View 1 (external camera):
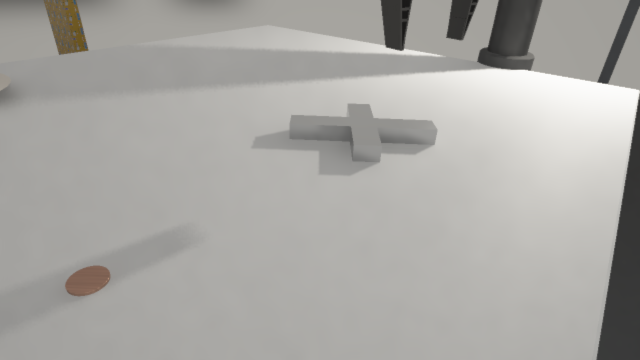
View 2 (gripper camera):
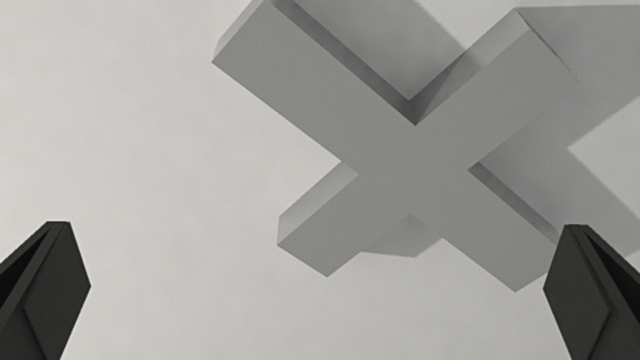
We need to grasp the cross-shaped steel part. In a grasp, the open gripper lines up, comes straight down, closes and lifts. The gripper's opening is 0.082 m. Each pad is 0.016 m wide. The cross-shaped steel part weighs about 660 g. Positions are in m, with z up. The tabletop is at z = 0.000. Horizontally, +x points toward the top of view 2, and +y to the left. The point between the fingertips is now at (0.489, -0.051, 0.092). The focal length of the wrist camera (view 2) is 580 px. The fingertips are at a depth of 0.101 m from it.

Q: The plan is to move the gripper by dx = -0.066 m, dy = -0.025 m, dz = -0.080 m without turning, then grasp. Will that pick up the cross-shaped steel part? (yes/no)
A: no

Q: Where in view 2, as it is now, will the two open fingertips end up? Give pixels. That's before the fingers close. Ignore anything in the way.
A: (274, 231) and (506, 232)

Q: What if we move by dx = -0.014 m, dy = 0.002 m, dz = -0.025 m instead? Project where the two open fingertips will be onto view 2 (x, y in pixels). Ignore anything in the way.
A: (123, 223) and (490, 225)

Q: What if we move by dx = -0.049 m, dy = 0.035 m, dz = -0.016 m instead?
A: (11, 355) and (344, 357)
